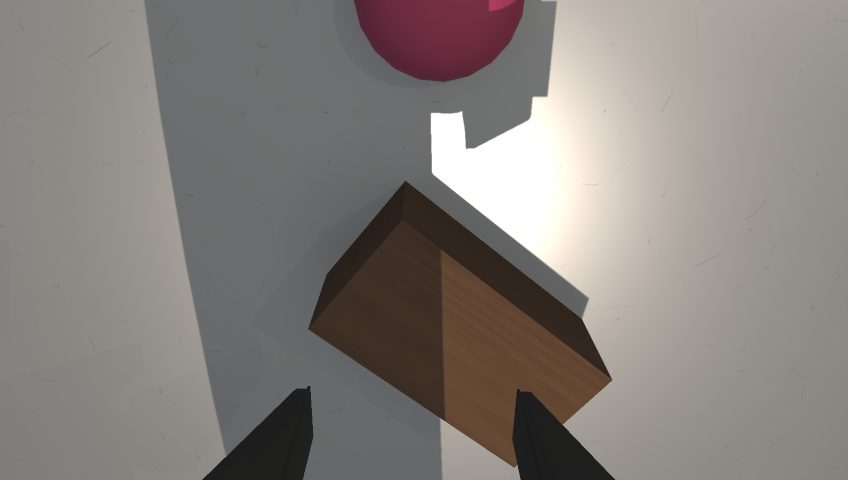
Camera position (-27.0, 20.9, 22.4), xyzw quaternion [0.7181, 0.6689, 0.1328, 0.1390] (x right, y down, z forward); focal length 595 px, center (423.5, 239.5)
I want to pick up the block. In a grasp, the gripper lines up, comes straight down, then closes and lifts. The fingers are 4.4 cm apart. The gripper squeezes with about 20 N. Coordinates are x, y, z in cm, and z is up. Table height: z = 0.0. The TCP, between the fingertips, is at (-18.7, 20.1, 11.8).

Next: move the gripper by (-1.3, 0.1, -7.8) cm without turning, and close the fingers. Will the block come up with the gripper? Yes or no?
No

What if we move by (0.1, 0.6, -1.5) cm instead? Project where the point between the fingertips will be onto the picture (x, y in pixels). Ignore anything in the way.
(437, 375)

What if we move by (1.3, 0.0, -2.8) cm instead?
(418, 384)

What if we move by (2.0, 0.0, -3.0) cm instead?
(420, 400)

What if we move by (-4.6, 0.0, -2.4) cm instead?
(399, 179)

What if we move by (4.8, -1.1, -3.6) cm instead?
(390, 465)

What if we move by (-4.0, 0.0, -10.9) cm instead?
(408, 126)

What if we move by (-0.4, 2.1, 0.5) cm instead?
(512, 409)
